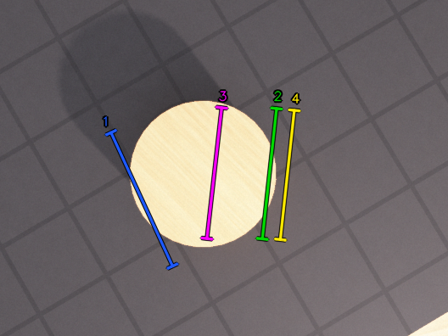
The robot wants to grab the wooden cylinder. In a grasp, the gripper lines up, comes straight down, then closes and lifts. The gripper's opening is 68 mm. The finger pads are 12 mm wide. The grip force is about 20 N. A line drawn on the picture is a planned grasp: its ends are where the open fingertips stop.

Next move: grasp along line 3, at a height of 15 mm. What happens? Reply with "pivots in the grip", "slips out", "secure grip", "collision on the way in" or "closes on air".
collision on the way in
